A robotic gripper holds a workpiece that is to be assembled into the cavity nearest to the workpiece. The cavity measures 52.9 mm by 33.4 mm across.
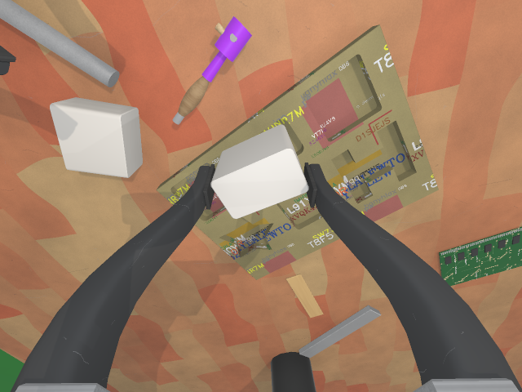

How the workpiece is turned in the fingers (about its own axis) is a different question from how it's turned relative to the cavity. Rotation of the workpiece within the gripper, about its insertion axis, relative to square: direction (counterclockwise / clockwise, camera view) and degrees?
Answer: counterclockwise, 24.3°
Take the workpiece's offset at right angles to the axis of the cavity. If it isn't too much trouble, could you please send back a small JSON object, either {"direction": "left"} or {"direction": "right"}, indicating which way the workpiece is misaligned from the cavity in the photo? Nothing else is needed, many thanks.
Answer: {"direction": "left"}
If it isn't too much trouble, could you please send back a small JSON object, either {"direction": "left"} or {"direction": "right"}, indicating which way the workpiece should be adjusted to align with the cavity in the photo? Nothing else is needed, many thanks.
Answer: {"direction": "right"}
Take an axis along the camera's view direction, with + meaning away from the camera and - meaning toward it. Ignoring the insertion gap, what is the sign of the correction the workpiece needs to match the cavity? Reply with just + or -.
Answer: +
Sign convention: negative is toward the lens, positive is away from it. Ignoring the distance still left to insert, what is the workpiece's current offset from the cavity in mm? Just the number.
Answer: -7.5
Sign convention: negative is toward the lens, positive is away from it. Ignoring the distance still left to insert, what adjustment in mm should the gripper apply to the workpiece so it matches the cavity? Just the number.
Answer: 7.5
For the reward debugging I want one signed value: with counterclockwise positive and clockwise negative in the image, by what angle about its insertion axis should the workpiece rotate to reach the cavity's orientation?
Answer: 10.1°
